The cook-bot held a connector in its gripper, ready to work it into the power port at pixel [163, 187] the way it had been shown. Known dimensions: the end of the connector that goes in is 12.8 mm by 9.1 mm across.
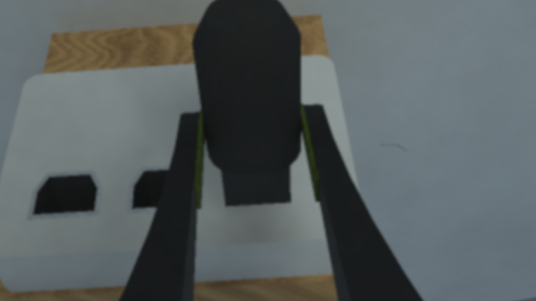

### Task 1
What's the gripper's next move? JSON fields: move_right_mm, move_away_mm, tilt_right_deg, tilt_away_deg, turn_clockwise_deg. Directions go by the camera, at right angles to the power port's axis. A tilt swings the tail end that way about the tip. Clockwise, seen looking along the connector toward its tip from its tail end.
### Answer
{"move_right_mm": -19.1, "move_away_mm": 8.4, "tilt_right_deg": 0, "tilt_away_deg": 0, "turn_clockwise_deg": 0}
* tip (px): (256, 185)
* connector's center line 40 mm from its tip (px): (246, 41)
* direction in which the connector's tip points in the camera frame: [0.08, 0.75, 0.65]
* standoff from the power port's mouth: 8 mm
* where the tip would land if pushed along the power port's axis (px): (258, 207)
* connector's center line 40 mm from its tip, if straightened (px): (246, 41)
